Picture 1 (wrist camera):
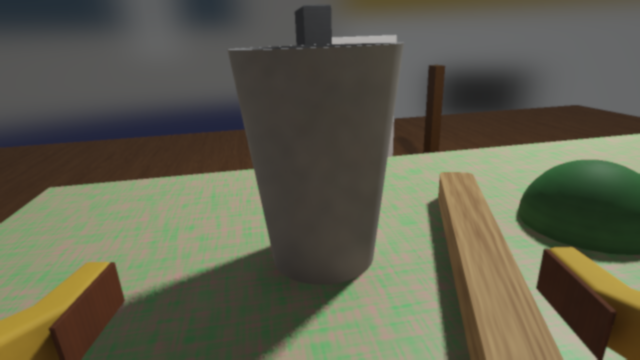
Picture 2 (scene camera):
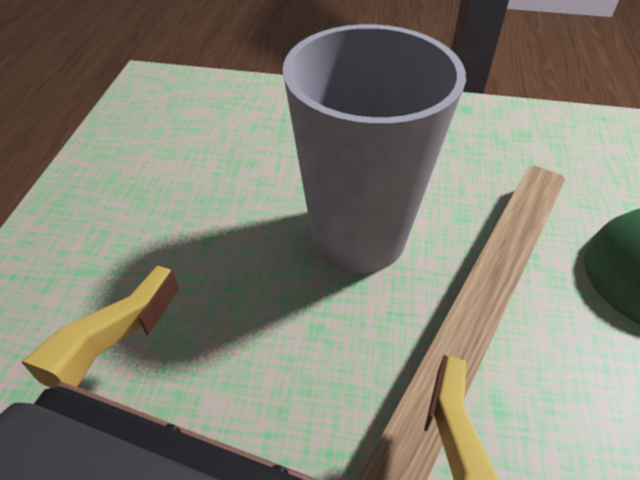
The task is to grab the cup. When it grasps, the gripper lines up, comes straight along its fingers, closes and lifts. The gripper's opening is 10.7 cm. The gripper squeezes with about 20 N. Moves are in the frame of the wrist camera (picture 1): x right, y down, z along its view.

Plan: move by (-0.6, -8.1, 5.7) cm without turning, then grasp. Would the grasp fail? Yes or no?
No

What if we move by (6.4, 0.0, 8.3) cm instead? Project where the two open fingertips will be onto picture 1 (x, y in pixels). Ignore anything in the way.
(347, 234) and (573, 227)

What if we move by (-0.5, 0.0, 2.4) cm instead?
(144, 261) and (479, 250)

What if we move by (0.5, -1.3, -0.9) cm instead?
(120, 238) and (583, 223)

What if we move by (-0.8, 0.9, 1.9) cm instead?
(127, 294) and (475, 283)

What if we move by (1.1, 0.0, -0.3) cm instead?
(159, 284) and (590, 271)
